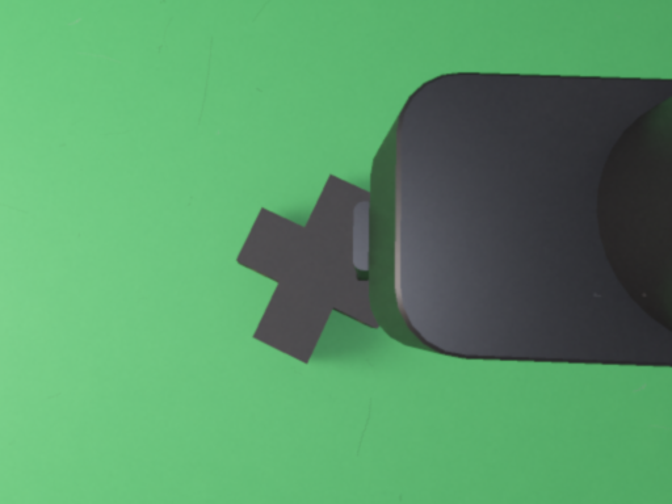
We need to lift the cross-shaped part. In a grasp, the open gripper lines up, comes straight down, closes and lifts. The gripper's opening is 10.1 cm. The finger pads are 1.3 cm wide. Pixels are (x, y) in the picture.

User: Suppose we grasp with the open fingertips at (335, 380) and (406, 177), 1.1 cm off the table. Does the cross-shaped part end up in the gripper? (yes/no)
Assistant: yes
